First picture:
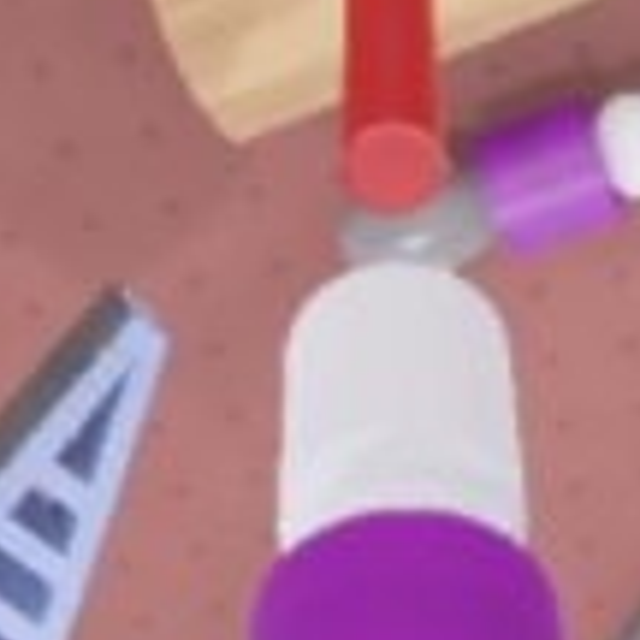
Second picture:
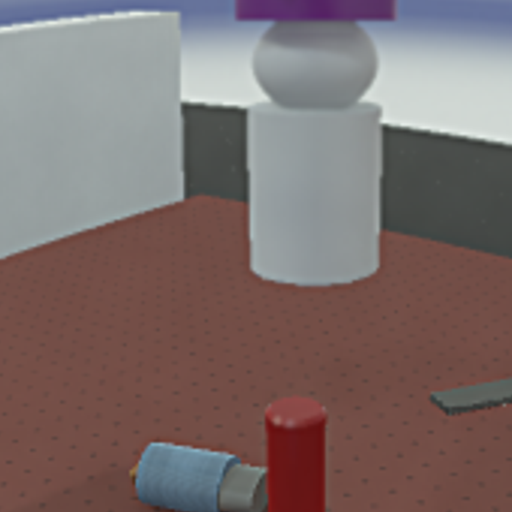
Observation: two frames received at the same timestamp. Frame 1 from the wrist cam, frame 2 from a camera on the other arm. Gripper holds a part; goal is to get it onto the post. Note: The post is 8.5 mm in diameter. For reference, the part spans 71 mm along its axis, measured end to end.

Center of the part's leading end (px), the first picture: [398, 357]
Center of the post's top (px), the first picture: [393, 173]
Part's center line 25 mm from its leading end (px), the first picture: [404, 567]
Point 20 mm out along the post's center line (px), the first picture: [397, 304]
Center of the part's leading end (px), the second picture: [314, 266]
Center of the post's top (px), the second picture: [295, 408]
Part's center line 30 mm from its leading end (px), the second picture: [315, 29]
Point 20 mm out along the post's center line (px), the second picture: [295, 271]
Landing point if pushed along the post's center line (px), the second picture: [313, 416]
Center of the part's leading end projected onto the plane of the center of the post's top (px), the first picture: [394, 213]
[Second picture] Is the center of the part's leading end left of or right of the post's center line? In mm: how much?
Right, 2 mm
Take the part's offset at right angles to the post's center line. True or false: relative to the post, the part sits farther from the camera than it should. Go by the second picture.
False
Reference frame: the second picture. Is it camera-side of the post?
Yes.
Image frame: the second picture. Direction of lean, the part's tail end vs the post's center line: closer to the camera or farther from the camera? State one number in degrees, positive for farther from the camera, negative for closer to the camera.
1
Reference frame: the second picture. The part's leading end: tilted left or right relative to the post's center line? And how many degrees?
Right, 1°
